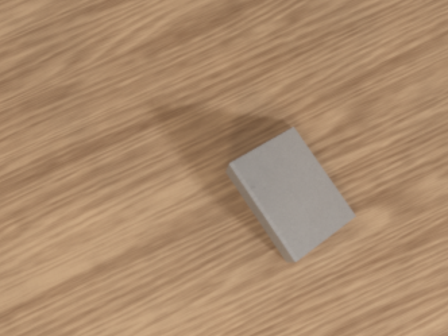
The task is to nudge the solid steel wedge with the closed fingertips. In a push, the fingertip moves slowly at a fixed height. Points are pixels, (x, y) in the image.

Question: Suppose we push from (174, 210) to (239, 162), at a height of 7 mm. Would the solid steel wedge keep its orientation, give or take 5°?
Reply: No
